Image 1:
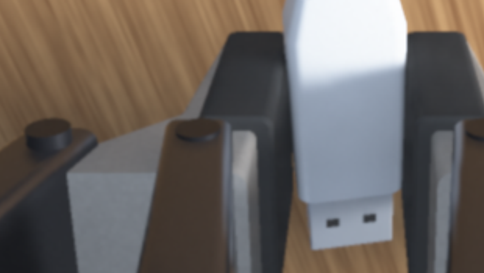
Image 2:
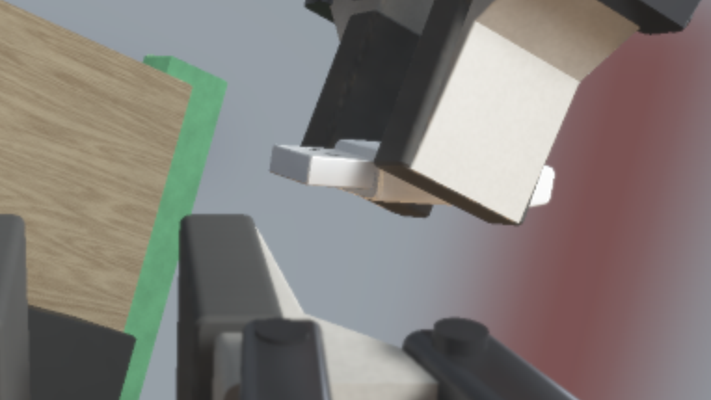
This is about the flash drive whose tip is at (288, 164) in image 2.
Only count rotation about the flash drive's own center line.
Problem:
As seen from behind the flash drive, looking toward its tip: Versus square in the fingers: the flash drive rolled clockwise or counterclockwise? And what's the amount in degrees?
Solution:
Counterclockwise, 9°
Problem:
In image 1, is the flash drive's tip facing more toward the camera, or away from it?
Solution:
Away
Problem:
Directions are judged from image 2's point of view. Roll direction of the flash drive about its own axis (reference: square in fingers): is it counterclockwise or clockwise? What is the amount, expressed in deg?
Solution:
Clockwise, 9°
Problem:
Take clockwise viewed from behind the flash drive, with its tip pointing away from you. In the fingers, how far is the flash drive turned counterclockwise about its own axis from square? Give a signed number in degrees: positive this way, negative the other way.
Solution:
9
